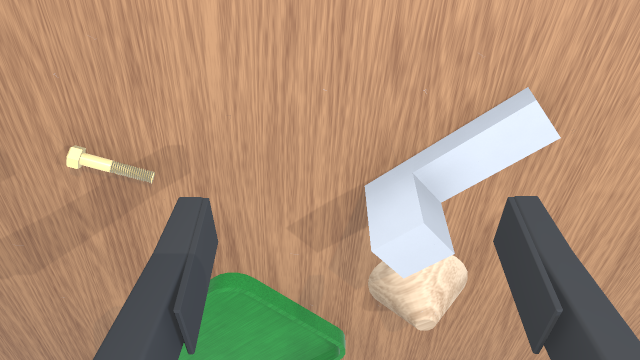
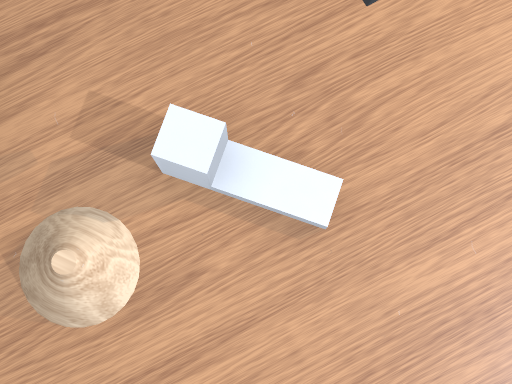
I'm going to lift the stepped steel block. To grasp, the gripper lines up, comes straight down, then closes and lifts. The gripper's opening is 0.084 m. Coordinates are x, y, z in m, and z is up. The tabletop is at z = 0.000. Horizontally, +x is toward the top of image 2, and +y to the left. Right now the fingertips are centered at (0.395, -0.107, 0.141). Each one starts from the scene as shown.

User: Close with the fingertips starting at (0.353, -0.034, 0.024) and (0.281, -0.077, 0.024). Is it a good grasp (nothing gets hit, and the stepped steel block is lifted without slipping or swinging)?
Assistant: No.

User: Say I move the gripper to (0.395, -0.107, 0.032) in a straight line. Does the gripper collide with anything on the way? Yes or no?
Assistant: No

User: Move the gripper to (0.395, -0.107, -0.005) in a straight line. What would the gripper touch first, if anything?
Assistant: The table

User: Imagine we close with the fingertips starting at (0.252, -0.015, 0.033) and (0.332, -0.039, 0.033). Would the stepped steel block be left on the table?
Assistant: No

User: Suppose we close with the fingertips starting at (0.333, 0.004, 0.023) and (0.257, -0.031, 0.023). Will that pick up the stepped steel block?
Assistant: No

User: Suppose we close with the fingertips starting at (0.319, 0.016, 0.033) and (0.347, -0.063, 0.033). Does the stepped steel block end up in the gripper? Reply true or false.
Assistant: false

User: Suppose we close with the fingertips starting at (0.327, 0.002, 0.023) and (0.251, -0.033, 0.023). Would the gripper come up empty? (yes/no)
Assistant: yes

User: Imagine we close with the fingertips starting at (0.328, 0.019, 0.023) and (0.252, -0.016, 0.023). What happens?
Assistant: The fingers miss it, and close on air.

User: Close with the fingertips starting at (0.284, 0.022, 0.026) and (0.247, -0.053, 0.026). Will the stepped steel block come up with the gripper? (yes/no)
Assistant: no

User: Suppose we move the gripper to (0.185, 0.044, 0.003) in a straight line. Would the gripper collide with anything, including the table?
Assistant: Yes.
